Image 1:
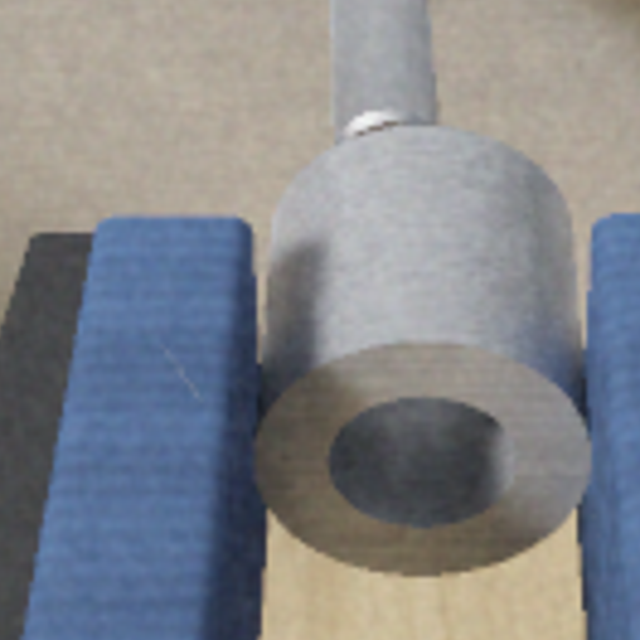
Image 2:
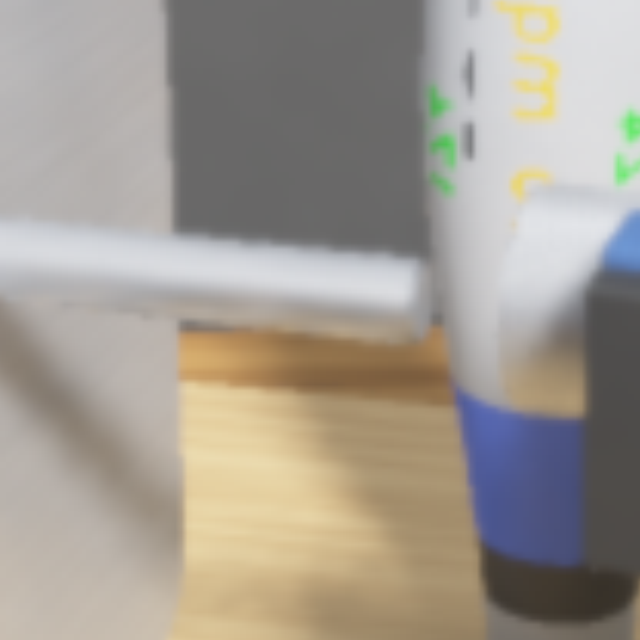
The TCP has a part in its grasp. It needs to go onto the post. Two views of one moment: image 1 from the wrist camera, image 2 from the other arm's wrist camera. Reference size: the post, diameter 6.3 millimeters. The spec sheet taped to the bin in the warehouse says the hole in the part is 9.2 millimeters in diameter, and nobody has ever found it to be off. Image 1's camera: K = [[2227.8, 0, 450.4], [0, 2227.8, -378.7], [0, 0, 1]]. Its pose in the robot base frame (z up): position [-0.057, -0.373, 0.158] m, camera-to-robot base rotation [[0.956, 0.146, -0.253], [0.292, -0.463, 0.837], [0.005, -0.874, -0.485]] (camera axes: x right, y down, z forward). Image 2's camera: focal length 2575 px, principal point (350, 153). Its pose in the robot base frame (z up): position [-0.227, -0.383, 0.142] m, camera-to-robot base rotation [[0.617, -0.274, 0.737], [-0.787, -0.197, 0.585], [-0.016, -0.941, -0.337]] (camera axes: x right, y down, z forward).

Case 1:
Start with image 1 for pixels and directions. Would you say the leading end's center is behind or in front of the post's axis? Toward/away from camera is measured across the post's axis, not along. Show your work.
Image 1: leading end at (422, 237), post at (388, 157)
Image 2: leading end at (529, 293), post at (424, 303)
Let g be the gap along the axis, d the offset away from image 1's camera, and s the offset to the right in image 1
s ≈ 1.6 mm
In image 1 it looks 4.4 mm out along the axis: 0.68 g + 0.74 d - 0.01 s = 4.4
In image 2 it looks 7.5 mm out along the axis: 0.97 g + 0.11 d + 0.23 s = 7.5
Solving: g = 7.5 mm, d = -0.9 mm
Answer: In front
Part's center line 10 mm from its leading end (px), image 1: (422, 380)
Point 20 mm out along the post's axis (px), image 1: (404, 435)
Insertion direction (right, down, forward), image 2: [-0.95, -0.09, 0.29]
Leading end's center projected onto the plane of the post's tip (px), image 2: (430, 283)
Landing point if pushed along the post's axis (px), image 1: (415, 143)
